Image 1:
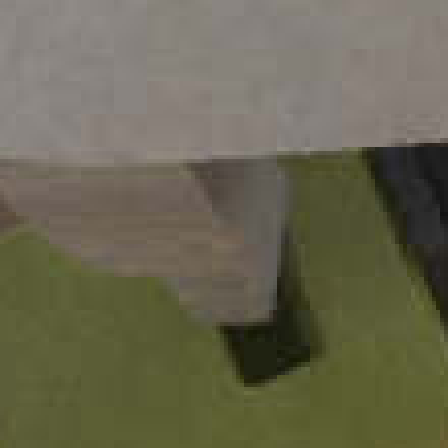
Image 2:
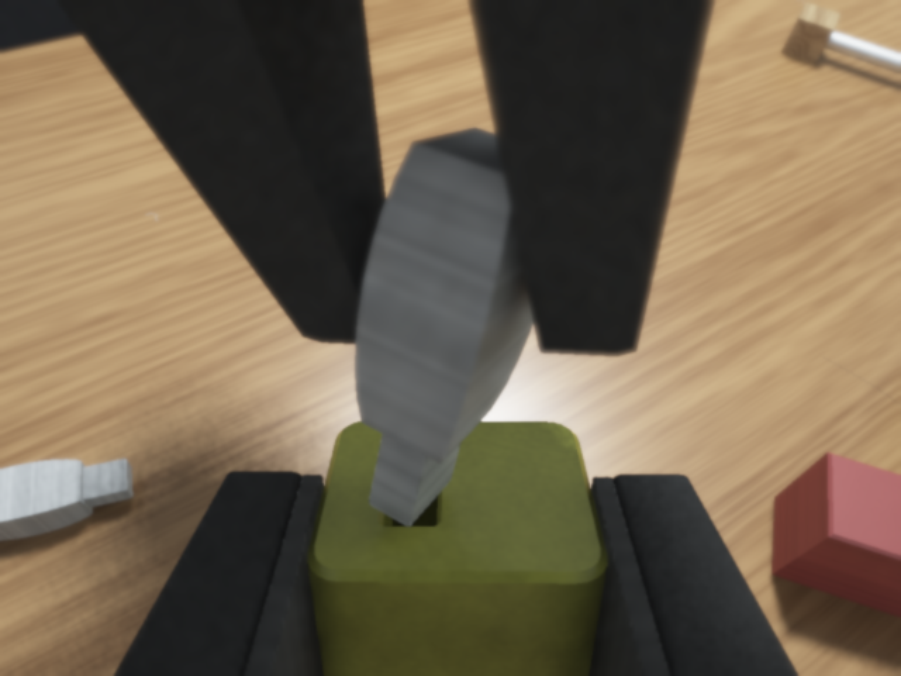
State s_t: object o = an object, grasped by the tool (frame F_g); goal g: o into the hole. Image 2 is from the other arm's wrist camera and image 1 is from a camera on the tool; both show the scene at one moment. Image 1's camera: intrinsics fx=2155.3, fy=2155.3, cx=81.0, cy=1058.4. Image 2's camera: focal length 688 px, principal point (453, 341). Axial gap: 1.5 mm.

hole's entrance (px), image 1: (260, 301)
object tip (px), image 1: (243, 254)
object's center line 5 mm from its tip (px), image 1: (214, 210)
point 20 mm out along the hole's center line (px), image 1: (220, 64)
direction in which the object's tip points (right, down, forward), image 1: [0.35, 0.07, 0.93]
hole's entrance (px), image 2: (412, 491)
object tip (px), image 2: (410, 492)
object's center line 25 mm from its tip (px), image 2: (477, 214)
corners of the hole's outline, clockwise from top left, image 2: (389, 462), (439, 462), (436, 523), (381, 523)
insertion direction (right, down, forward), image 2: [0.00, 0.87, 0.50]
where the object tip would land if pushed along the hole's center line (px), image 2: (411, 506)
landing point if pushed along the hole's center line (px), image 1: (246, 270)

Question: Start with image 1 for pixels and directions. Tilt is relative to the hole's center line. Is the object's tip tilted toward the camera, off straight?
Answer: No.

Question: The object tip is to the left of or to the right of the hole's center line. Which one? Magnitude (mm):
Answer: left, 0.4 mm

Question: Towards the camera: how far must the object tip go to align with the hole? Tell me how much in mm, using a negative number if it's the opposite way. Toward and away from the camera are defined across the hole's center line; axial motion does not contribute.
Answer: 1.9

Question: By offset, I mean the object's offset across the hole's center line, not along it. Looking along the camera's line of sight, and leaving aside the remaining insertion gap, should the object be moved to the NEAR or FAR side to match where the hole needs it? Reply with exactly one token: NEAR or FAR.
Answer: NEAR

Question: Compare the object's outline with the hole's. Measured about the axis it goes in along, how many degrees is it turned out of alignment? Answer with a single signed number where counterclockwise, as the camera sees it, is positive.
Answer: -28 degrees

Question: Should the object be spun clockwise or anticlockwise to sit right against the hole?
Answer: anticlockwise

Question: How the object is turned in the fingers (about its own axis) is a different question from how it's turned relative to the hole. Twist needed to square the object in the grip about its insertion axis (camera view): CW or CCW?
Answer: CCW

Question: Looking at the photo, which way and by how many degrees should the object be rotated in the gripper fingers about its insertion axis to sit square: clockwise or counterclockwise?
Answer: counterclockwise, 7°

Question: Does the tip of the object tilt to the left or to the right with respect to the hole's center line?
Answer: right

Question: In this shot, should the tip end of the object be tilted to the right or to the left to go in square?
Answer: It should be tilted to the left.
